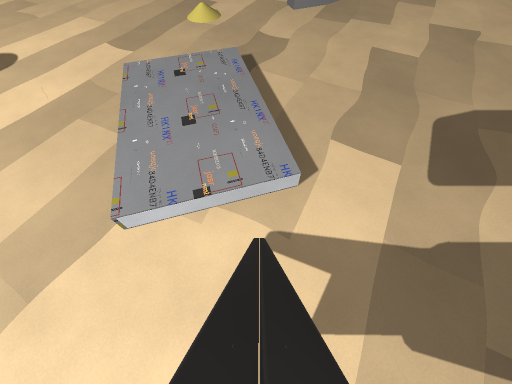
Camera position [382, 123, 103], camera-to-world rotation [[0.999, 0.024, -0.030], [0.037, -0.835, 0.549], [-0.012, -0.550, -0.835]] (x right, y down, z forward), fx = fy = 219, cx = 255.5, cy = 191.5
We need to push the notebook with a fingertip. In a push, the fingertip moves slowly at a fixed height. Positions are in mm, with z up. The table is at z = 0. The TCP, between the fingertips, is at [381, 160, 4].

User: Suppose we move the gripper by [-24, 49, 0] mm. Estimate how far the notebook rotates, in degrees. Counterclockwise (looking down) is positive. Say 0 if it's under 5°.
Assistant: 0

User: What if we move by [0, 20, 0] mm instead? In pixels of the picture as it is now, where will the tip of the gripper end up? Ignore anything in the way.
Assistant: [260, 204]
